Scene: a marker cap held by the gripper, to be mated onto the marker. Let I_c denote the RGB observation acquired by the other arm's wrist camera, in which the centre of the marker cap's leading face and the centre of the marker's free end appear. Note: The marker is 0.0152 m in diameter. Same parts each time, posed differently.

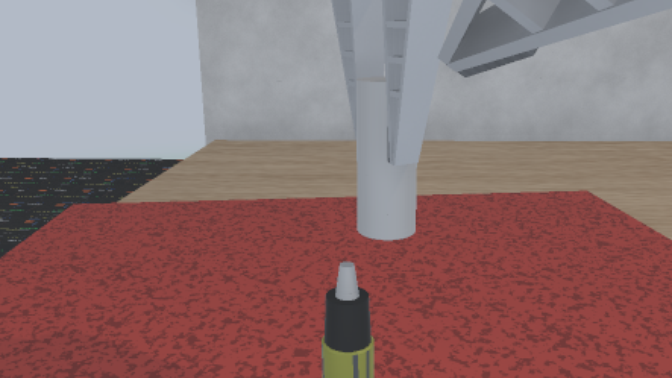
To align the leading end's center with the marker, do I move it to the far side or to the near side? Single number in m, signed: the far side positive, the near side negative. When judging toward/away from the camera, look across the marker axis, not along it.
-0.0064
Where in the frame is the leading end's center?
(386, 230)
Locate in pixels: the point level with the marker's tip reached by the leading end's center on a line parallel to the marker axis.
(386, 256)

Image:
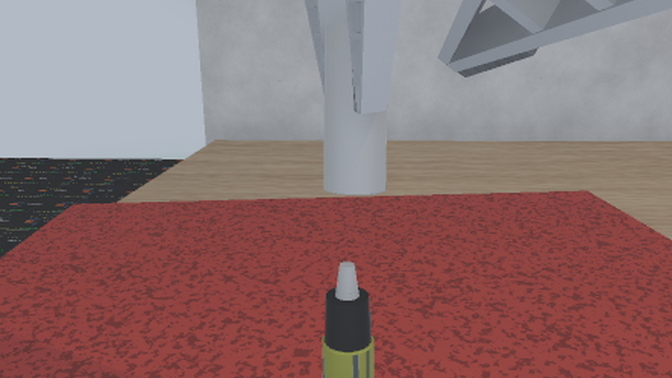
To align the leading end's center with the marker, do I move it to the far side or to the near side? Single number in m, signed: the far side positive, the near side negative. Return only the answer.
0.0016
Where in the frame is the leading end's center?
(354, 189)
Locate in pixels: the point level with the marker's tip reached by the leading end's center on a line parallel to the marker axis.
(355, 266)

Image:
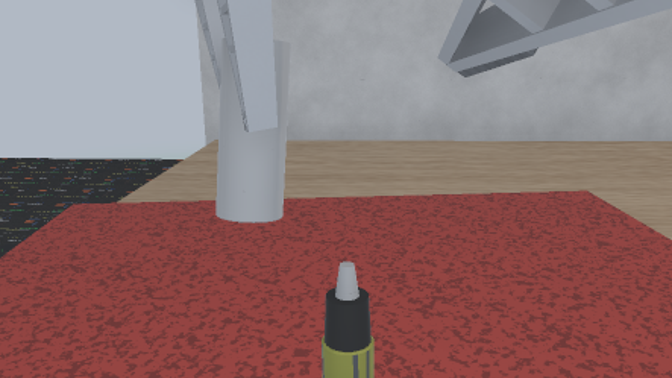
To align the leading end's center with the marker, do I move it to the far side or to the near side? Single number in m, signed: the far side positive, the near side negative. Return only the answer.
0.0129
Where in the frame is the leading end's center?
(249, 215)
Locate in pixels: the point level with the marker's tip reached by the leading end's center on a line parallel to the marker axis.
(253, 286)

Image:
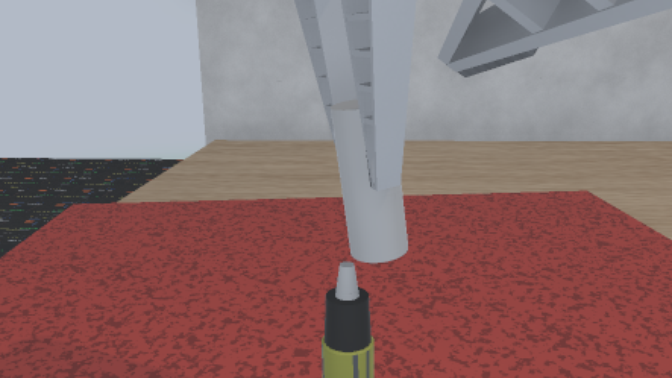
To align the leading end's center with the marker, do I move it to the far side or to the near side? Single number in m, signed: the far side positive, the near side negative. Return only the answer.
-0.0052
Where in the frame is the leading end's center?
(379, 250)
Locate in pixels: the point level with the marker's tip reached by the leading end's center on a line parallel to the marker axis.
(379, 258)

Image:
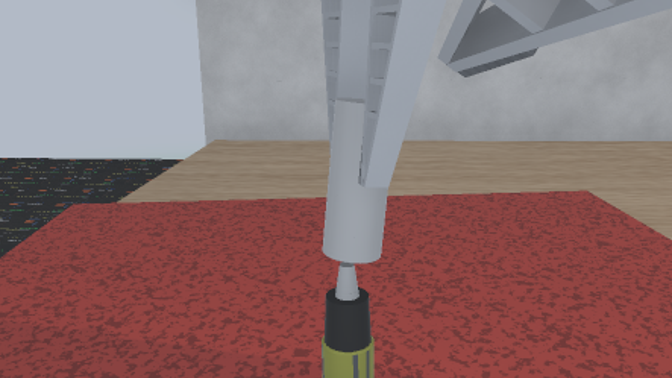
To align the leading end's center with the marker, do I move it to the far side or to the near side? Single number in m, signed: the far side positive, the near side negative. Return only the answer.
-0.0020
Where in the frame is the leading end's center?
(351, 253)
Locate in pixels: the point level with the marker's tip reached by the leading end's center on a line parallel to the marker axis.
(351, 262)

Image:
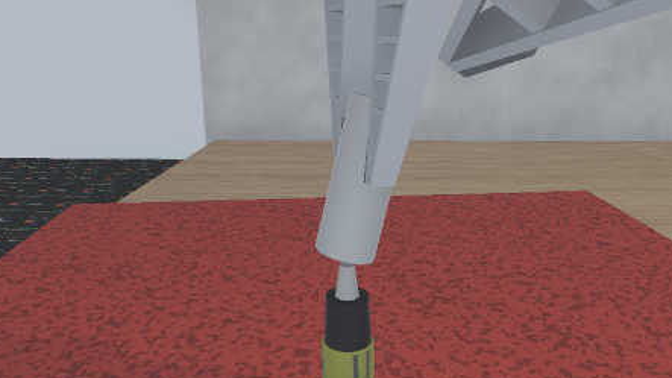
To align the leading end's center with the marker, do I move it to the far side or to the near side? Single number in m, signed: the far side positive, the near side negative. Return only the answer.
0.0036
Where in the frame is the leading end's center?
(344, 253)
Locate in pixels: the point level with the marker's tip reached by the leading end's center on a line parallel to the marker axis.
(344, 269)

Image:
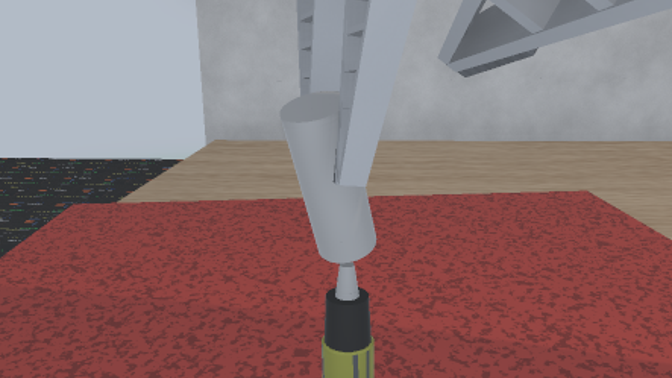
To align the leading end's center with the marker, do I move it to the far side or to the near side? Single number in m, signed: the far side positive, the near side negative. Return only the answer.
-0.0002
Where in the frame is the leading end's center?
(347, 243)
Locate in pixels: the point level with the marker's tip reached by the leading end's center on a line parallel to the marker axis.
(347, 264)

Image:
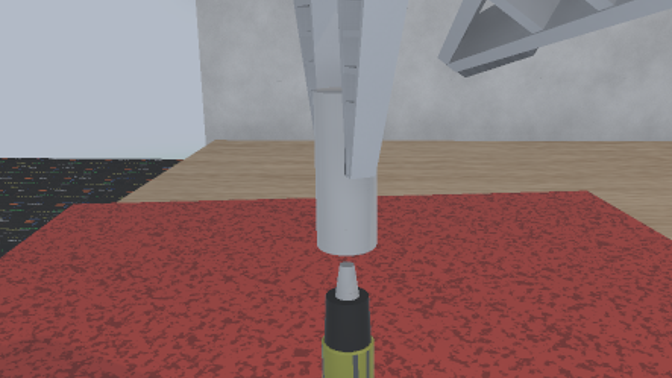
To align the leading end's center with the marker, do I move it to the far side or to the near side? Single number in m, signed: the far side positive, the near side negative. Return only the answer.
0.0000
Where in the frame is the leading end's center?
(346, 244)
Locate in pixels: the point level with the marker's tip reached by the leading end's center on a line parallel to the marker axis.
(346, 264)
